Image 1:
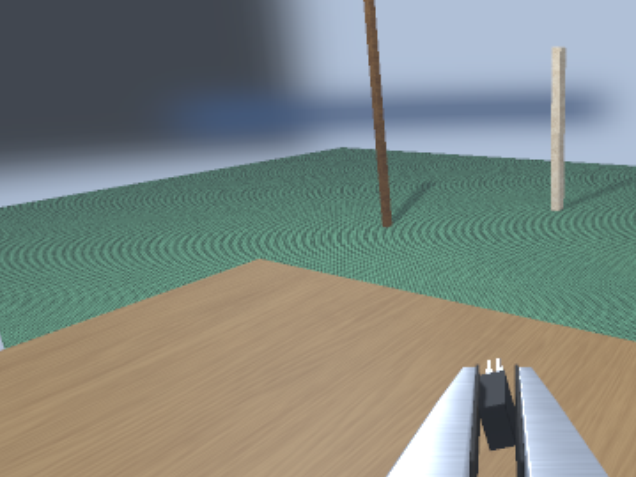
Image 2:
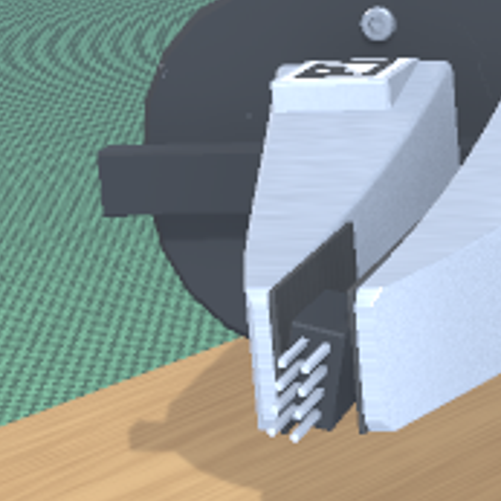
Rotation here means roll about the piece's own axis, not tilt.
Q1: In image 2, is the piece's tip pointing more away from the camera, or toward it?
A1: toward

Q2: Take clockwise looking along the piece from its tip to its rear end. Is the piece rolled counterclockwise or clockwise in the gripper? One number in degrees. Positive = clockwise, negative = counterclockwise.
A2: +14

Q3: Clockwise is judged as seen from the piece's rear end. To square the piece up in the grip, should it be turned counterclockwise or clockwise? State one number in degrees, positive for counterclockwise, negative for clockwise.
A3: -14

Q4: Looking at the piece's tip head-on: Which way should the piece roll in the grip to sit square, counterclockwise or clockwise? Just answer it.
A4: counterclockwise
